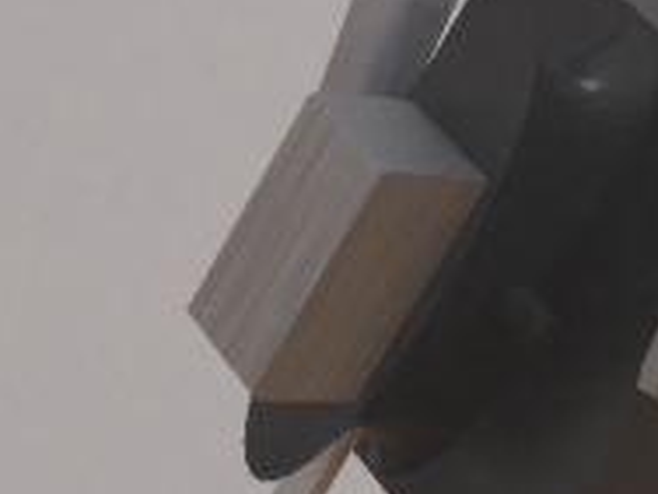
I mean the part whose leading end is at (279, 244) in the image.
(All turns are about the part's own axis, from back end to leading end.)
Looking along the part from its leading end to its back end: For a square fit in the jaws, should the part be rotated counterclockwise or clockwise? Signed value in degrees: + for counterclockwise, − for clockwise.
23

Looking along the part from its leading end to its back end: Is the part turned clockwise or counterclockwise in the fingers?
Clockwise

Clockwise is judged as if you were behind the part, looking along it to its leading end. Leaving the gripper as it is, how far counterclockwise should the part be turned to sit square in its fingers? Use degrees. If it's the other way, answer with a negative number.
-23

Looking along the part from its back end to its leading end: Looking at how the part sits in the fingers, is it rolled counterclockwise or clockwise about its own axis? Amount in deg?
23° counterclockwise
